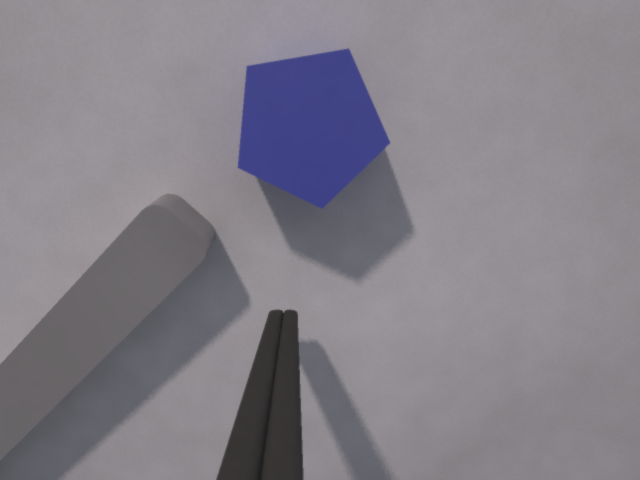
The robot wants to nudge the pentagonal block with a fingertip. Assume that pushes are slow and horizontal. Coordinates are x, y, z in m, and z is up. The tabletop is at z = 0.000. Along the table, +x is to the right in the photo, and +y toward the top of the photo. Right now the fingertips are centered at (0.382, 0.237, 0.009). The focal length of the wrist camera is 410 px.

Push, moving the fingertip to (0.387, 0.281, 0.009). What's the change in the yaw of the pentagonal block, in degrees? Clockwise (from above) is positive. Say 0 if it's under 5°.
0

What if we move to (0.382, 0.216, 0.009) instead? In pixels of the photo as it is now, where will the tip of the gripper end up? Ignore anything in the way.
(285, 374)

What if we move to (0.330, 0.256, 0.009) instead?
(95, 259)

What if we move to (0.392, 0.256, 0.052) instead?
(317, 352)
